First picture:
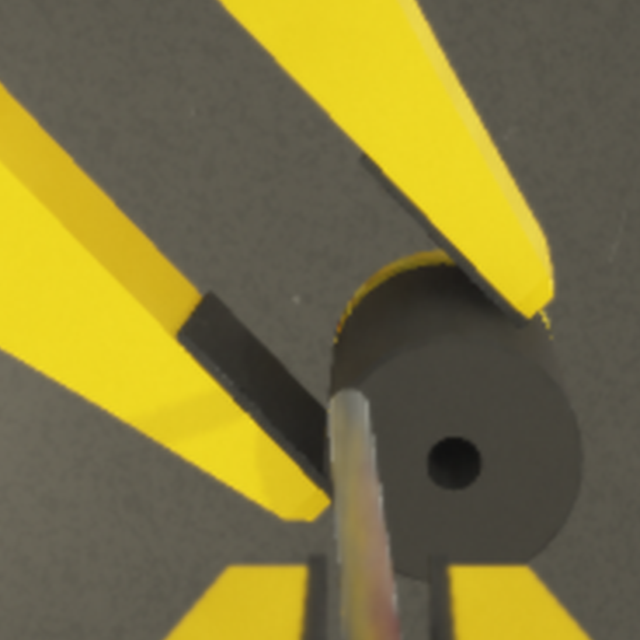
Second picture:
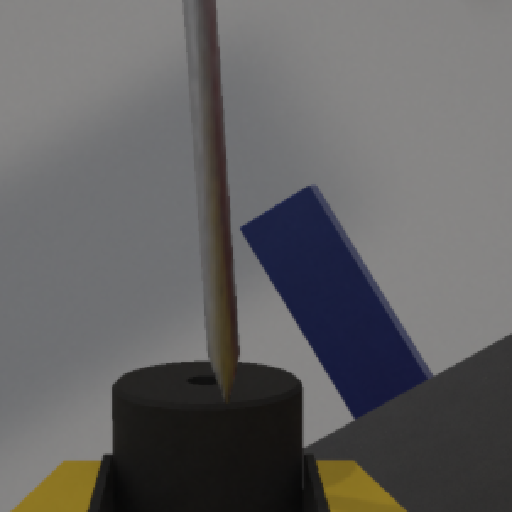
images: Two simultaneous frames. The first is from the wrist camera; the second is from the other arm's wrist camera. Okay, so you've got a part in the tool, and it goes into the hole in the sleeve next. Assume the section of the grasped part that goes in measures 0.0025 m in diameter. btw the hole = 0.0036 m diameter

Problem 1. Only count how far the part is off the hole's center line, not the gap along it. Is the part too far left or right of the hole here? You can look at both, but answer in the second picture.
right
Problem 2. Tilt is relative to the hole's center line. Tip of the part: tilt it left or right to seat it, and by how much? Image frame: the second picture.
Left by 3°
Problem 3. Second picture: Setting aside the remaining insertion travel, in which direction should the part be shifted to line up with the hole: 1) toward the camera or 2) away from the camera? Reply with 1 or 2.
2
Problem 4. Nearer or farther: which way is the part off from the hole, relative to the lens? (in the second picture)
Nearer
